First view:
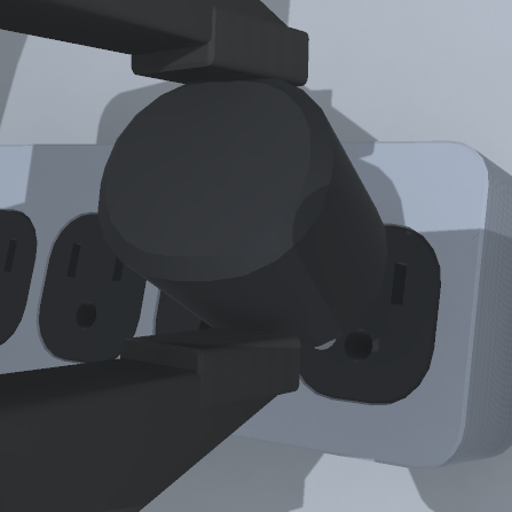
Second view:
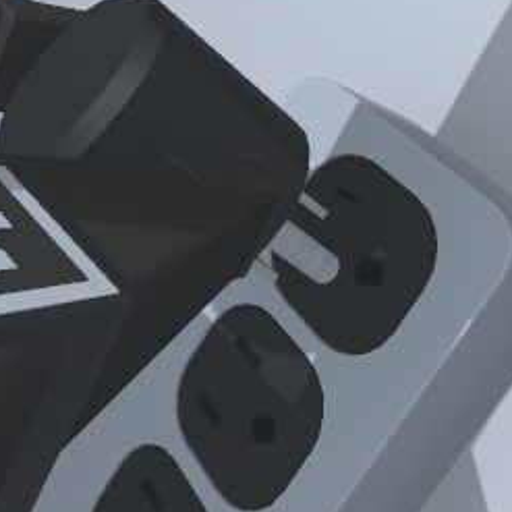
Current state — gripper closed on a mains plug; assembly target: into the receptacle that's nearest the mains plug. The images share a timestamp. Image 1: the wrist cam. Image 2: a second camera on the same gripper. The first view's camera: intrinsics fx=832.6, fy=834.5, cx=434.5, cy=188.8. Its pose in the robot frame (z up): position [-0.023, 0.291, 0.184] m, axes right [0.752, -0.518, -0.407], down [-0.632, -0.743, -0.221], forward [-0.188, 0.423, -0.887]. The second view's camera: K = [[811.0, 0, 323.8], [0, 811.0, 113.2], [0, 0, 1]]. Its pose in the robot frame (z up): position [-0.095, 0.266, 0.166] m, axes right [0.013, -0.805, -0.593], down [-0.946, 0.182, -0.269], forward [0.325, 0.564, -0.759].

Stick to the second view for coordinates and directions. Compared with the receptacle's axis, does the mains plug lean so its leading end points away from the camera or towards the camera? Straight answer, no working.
Towards

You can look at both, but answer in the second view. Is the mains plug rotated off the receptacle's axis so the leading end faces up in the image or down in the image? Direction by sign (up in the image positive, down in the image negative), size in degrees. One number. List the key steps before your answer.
Leading end at (308, 253)
30 mm back along its center line: (175, 155)
If it were straight, that would be at (167, 222)
The difference has a component of 67.2 px up in the image
At about 7.61 px/mm, that's 67.2 / 7.61 = 8.8 mm
Its back end leans asin(8.8 / 30) = 17° that way, so its leading end points down in the image
Final answer: -17

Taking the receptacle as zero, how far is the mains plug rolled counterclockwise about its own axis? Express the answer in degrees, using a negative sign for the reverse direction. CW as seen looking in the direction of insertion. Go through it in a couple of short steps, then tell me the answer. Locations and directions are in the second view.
Across its leading end, its midline runs from (280, 290) to (336, 218)
Matched to the receptacle, that would run from (278, 287) to (338, 220)
So it's rolled about 7° counterclockwise
Final answer: 7

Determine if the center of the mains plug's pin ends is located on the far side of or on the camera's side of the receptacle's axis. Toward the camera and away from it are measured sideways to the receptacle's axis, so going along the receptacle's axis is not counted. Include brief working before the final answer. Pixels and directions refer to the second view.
The second view: leading end at (308, 253), receptacle at (347, 250)
The first view: leading end at (328, 301), receptacle at (362, 310)
Let g be the gap along the axis, d the offset away from the second view's camera, and s the offset downward in the second view
s ≈ 2.0 mm
In the second view it looks 5.8 mm out along the axis: 0.59 g + 0.81 d - 0.01 s = 5.8
In the first view it looks -0.4 mm across the axis (down is positive): -0.86 d + 0.51 s = -0.4
Solving: g = 7.6 mm, d = 1.7 mm
Final answer: Far side
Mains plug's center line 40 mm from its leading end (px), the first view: (237, 198)
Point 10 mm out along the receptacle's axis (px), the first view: (332, 305)
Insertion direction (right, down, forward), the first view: [0.41, 0.22, 0.89]
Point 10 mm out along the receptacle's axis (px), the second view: (310, 241)
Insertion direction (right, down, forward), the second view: [0.59, 0.27, 0.76]
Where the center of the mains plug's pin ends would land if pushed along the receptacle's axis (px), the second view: (336, 260)
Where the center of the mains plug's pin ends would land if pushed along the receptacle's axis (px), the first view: (350, 306)

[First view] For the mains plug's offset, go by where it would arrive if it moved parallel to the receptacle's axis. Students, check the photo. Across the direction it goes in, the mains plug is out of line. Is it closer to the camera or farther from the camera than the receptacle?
Farther

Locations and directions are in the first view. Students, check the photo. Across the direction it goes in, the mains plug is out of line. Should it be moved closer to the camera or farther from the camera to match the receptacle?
Closer
